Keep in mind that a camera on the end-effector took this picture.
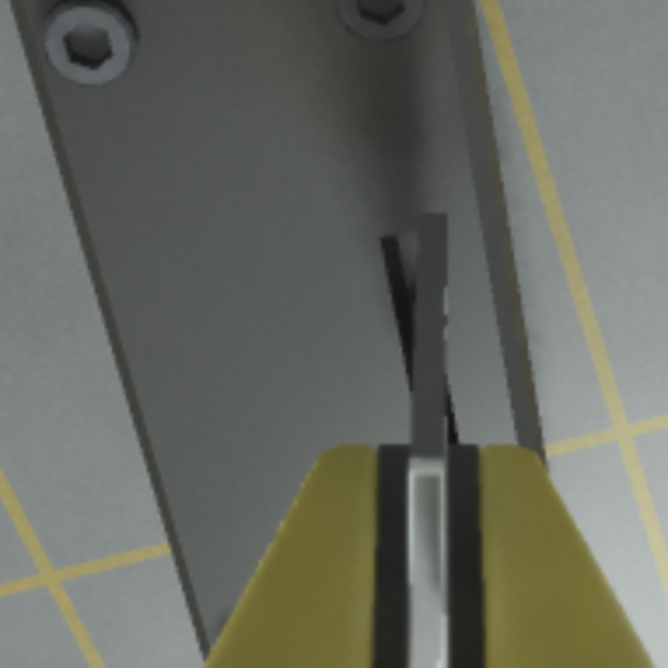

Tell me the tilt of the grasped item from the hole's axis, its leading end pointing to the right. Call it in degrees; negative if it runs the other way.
1
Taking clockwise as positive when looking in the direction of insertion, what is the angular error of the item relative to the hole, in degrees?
9°
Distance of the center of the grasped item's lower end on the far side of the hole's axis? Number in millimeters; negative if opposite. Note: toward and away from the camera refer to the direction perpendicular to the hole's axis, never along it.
-6.5
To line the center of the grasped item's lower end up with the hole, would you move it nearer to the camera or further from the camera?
Further
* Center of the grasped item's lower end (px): (432, 354)
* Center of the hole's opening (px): (426, 370)
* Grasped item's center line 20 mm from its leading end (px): (429, 512)
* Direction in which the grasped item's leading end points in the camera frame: [0.02, -0.60, 0.80]
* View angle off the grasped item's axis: 32°
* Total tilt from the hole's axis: 1°
